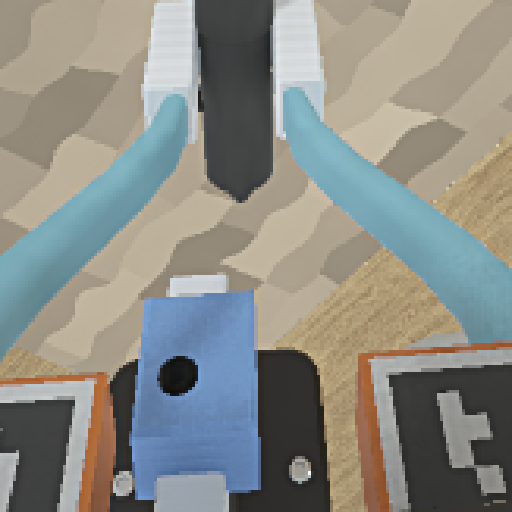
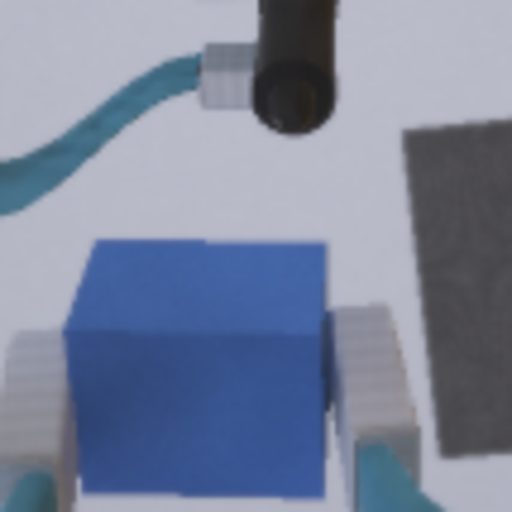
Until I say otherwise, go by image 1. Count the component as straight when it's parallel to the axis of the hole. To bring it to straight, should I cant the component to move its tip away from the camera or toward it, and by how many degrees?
Tip toward the camera, 2°
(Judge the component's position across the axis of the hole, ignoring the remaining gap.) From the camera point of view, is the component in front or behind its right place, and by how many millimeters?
Behind, 9.1 mm
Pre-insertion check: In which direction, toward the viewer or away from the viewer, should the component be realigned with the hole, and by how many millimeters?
Toward the viewer, 9.1 mm
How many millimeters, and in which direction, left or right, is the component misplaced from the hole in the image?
11.6 mm, right
